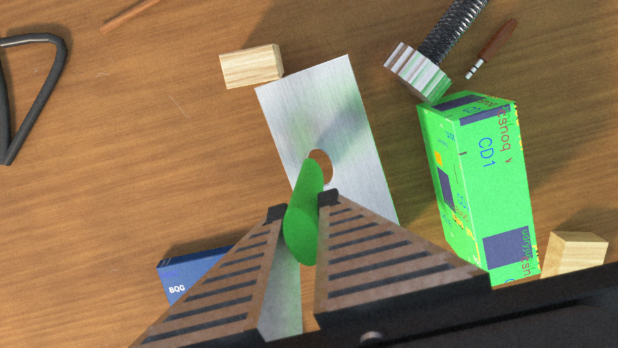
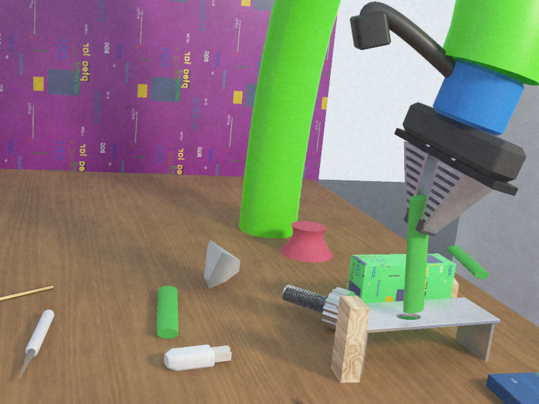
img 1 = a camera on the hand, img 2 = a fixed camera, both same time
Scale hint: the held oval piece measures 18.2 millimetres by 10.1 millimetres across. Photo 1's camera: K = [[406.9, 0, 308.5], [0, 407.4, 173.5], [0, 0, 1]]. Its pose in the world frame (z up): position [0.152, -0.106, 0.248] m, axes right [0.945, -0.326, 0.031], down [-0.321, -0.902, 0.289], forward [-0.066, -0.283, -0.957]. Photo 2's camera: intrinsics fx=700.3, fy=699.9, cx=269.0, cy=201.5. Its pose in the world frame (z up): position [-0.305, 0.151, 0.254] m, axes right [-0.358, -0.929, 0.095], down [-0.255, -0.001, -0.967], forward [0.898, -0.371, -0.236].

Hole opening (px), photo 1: (320, 167)
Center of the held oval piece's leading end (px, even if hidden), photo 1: (312, 174)
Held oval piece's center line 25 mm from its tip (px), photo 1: (311, 184)
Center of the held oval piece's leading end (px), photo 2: (413, 310)
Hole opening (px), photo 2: (408, 316)
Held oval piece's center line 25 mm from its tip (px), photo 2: (415, 282)
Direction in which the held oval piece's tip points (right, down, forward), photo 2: [0.01, 0.95, 0.31]
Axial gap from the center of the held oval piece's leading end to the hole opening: 7.1 mm
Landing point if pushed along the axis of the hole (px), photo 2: (412, 318)
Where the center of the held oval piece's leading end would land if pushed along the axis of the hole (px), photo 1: (312, 170)
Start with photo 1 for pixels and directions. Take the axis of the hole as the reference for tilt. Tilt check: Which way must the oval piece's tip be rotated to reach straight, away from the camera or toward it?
The tip must be rotated 7° toward the camera.
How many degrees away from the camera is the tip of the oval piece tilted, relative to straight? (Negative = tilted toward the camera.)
7°
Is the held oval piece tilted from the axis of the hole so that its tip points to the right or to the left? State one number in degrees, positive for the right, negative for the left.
3
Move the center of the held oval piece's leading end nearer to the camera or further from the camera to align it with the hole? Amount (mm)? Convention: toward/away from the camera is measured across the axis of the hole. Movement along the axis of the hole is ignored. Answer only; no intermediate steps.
Nearer, 1.0 mm
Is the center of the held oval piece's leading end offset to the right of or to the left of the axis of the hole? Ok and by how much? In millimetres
Left, 4.6 mm
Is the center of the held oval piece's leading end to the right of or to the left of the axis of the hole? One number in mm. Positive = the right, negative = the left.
-4.6
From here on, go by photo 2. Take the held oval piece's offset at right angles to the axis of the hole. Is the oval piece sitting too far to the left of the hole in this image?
No
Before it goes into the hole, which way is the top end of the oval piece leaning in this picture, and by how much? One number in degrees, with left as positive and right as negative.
5°
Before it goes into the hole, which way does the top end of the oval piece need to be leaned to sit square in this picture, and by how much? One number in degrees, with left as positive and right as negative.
-5°
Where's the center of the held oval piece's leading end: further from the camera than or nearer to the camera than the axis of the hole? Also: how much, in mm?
Nearer, 3.6 mm
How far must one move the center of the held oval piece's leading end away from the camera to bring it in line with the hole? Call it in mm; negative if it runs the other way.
3.6
